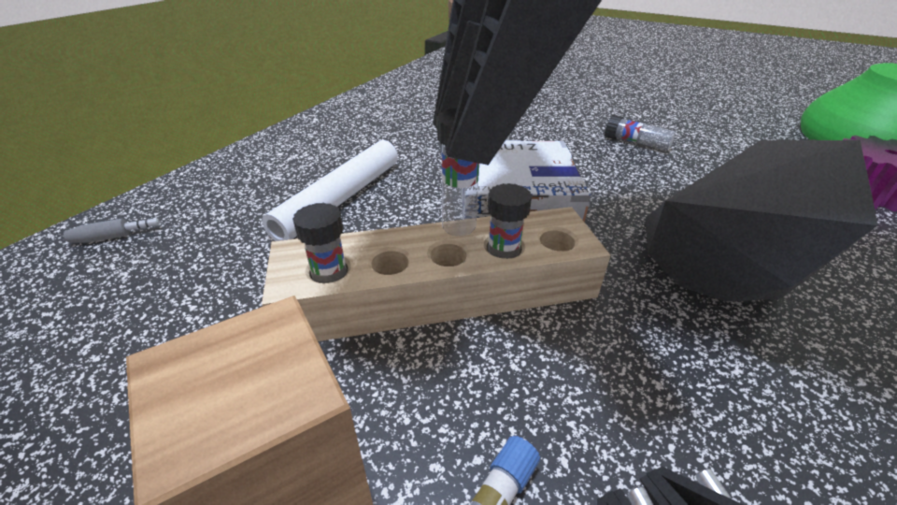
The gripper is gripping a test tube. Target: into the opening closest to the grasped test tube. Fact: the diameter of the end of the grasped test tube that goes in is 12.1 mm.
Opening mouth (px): (448, 252)
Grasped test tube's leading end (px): (458, 227)
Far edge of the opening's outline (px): (448, 241)
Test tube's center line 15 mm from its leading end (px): (459, 190)
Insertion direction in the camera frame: [-0.01, 0.78, 0.63]
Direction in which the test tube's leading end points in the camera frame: [-0.01, 0.78, 0.63]
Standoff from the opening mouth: 11 mm
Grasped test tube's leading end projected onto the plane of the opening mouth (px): (458, 251)
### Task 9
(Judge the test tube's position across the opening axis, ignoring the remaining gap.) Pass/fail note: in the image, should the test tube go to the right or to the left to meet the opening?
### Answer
To the left
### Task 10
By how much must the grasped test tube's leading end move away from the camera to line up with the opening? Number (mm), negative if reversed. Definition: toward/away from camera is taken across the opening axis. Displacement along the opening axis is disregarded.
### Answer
-1
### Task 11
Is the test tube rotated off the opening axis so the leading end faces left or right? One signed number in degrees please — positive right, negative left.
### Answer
0
